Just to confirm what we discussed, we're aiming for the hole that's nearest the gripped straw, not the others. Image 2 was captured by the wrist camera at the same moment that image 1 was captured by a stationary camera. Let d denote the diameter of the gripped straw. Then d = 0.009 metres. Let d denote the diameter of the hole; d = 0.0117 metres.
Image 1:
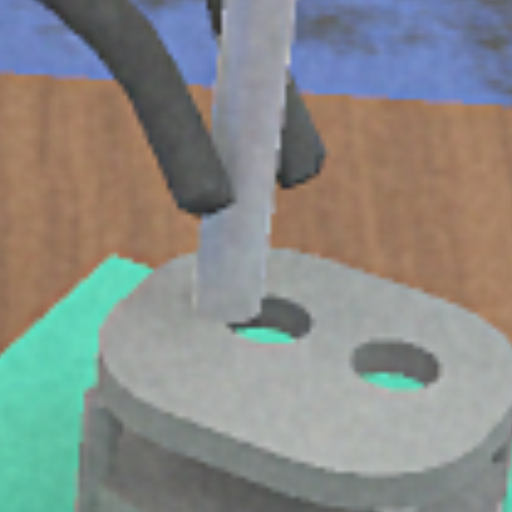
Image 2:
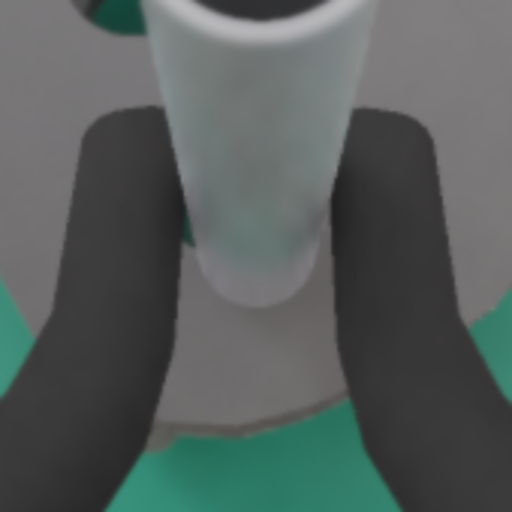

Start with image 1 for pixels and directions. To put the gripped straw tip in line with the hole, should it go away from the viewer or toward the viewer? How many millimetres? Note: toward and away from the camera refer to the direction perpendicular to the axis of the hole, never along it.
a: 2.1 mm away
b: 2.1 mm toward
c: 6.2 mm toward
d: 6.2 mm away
b

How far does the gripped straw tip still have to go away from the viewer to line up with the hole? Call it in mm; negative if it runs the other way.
-2.1

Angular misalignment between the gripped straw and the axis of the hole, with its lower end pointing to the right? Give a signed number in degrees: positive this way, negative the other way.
0
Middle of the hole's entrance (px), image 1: (267, 319)
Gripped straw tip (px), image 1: (226, 304)
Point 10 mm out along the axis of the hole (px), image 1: (275, 253)
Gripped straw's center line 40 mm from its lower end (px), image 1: (256, 35)
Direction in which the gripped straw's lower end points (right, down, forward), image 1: [-0.02, 0.87, 0.50]
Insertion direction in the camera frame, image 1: [-0.02, 0.87, 0.50]
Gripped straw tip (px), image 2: (257, 245)
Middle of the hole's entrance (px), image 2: (223, 175)
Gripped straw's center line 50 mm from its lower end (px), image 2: (258, 81)
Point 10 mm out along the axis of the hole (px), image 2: (221, 148)
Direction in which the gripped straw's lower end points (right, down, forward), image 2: [-0.03, 0.38, 0.93]
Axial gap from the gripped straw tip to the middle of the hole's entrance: 0.1 mm
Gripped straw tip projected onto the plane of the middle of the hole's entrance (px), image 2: (257, 245)
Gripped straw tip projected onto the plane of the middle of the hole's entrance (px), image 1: (226, 305)

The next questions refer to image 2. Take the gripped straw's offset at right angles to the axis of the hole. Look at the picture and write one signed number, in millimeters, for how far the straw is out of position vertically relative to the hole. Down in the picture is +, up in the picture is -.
+5.3 mm

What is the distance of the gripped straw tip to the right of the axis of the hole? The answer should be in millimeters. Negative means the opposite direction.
2.6

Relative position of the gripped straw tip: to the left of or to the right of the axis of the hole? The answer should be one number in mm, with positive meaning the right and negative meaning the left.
2.6
